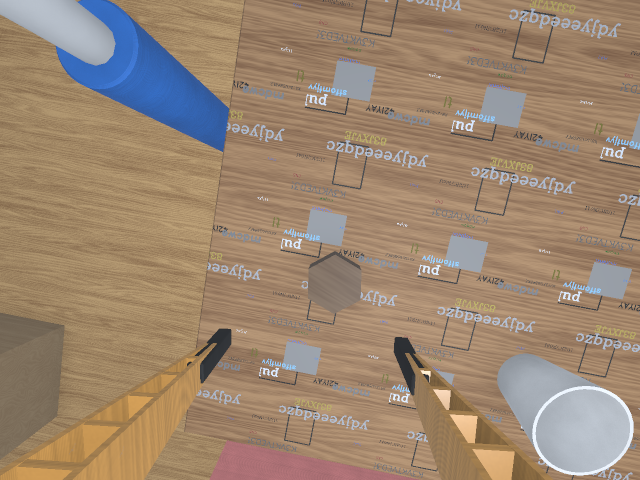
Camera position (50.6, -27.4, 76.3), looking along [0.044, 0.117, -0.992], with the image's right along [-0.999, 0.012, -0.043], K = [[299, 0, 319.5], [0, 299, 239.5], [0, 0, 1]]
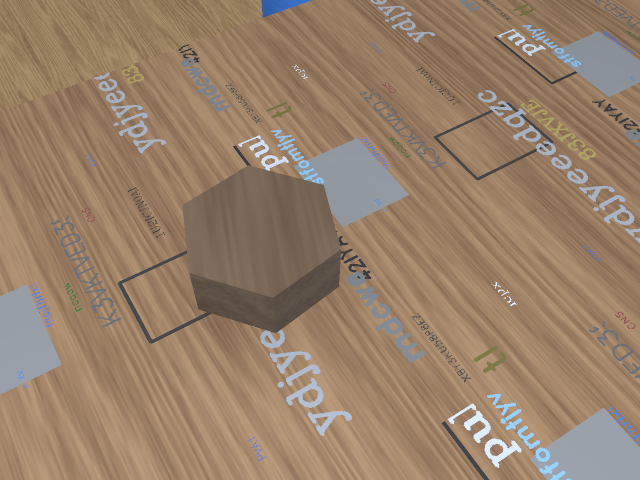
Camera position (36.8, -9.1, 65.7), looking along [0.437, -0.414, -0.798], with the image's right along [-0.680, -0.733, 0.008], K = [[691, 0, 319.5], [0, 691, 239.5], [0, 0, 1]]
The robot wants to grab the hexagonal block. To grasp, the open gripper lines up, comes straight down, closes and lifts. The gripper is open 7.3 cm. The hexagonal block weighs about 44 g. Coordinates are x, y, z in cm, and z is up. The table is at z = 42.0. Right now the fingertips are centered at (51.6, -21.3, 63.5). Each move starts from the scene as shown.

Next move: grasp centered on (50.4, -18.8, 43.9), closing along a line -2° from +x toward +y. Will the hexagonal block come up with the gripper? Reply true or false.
true

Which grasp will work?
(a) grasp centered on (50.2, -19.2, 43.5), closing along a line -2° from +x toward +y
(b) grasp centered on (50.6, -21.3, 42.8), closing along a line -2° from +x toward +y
(a)

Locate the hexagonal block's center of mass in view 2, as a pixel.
(261, 246)

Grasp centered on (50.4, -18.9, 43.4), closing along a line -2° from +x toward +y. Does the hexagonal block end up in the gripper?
Yes

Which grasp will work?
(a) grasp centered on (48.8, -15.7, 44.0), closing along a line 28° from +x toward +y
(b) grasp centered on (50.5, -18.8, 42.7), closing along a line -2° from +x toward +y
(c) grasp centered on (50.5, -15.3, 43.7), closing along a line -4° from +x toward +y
(b)
